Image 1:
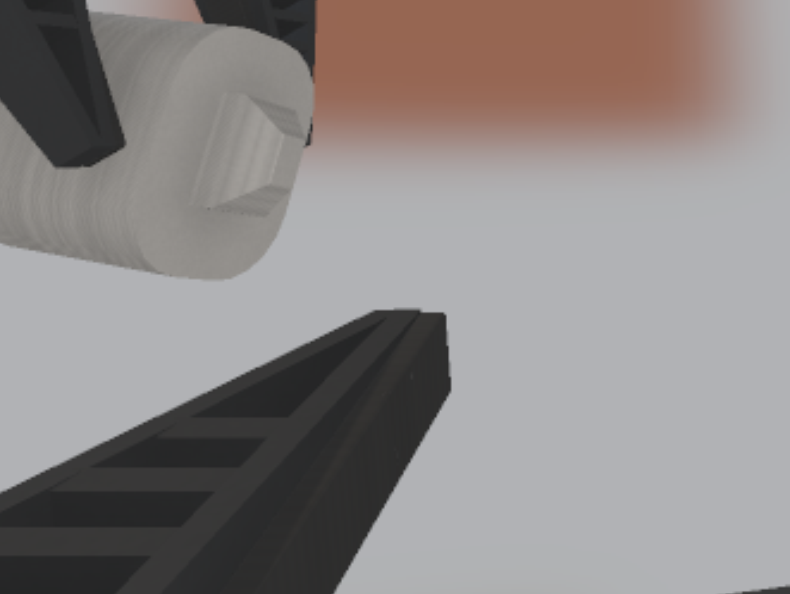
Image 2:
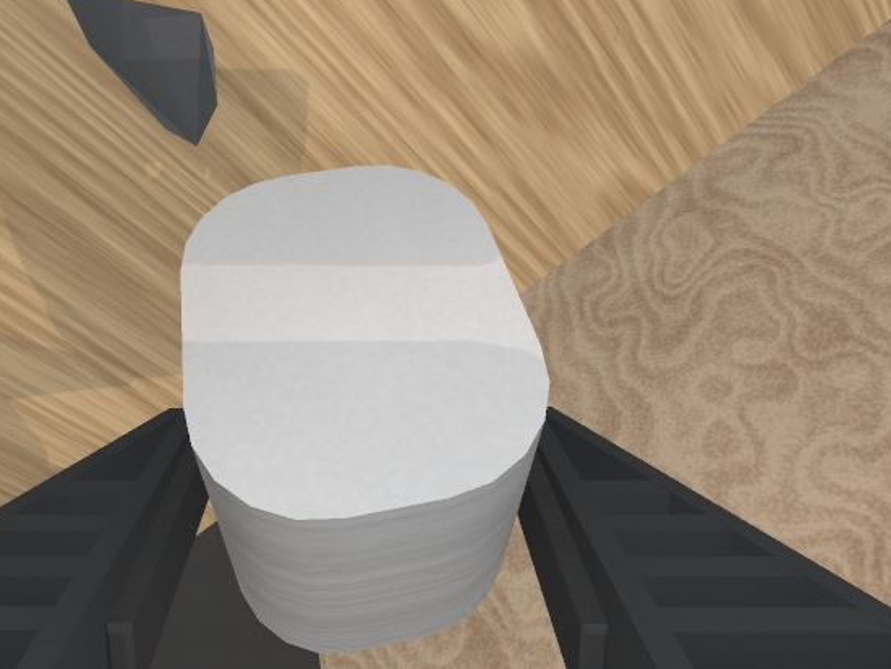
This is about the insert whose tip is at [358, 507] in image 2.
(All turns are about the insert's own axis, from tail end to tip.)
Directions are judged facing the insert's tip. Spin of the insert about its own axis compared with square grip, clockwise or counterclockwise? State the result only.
Clockwise
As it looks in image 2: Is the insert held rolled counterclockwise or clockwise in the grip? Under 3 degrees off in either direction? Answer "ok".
Counterclockwise
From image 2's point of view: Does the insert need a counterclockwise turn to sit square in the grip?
No
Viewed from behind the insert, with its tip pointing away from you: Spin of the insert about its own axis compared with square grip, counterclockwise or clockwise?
Counterclockwise
